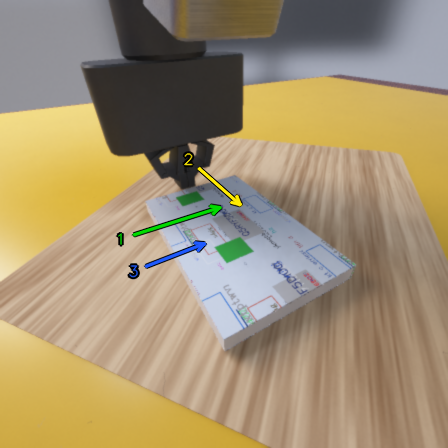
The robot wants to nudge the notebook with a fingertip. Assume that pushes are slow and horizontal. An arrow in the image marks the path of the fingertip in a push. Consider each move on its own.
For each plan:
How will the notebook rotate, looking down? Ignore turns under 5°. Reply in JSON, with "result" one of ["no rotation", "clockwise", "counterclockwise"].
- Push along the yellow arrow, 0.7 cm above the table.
{"result": "clockwise"}
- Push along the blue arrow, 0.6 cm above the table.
{"result": "no rotation"}
